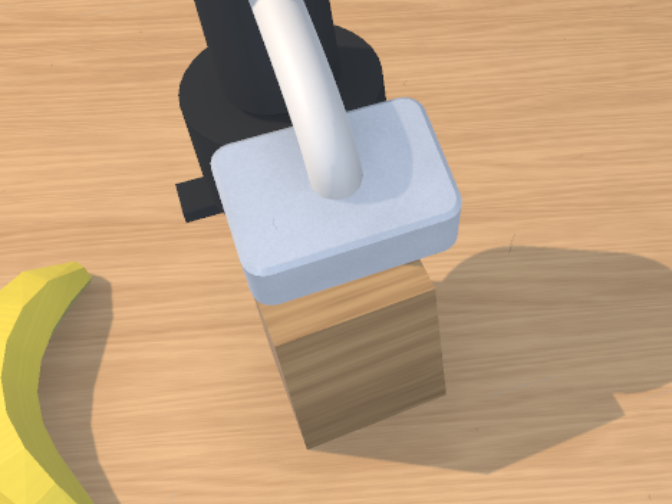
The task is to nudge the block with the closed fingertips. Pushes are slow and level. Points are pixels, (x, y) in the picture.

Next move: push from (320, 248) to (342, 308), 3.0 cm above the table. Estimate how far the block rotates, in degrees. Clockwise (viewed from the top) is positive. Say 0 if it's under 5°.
0
